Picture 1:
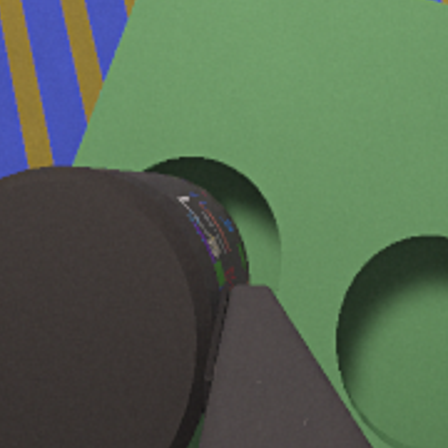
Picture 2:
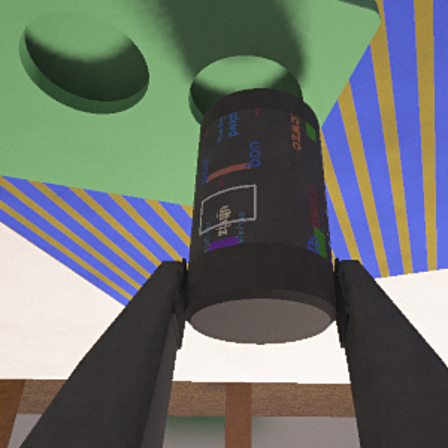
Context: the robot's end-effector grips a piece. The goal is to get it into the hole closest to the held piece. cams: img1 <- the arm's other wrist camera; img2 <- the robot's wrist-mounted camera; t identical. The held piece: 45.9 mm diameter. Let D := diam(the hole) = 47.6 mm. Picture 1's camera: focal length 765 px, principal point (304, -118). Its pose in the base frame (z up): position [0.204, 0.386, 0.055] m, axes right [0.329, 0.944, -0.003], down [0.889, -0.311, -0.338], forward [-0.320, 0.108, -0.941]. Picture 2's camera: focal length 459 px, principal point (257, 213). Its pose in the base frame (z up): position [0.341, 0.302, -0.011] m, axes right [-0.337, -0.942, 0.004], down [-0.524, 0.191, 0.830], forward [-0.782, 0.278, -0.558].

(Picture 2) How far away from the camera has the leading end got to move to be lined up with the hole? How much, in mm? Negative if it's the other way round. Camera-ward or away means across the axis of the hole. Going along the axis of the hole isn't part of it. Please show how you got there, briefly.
Leading end at (259, 129), hole at (245, 103)
Gap along the axis ≈ 17.7 mm
Pushed straight in, it lands at (259, 97)
Its miss has a component of 5.9 px towards the camera
Scale that way ≈ 1.84 px/mm
Offset = 5.9 / 1.84 = 3.2 mm
Answer: +3.2

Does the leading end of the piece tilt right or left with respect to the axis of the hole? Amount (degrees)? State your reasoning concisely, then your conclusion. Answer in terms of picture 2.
Leading end at (259, 129)
50 mm back along its center line: (260, 242)
If it were straight, that would be at (260, 240)
The difference has a component of 0.4 px left
At about 3.03 px/mm, that's 0.4 / 3.03 = 0.1 mm
Its rear end leans asin(0.1 / 50) = 0° that way
Answer: 0°

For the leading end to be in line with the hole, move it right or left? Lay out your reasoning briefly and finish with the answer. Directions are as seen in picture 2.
Leading end at (259, 129), hole at (245, 103)
Gap along the axis ≈ 17.7 mm
Pushed straight in, it lands at (259, 97)
Its miss has a component of 13.7 px right
Scale that way ≈ 2.42 px/mm
Offset = 13.7 / 2.42 = 5.7 mm
Answer: left

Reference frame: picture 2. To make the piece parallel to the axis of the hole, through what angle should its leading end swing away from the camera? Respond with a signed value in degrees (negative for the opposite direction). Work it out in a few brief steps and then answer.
If it were straight, the piece would be seen about 46° from end-on
It's seen about 48° from end-on
Its rear end leans 48 - 46 = 2° away from the camera, so its leading end points towards the camera
Answer: +2
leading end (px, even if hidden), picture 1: (148, 282)
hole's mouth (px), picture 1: (186, 257)
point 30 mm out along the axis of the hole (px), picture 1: (165, 275)
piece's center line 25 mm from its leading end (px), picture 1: (124, 297)
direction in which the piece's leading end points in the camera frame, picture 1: [0.00, 0.37, 0.93]
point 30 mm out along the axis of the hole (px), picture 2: (244, 158)
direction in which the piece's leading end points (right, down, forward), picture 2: [0.00, -0.85, 0.53]
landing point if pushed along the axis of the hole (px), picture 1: (162, 271)

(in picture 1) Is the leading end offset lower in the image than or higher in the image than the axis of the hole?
lower
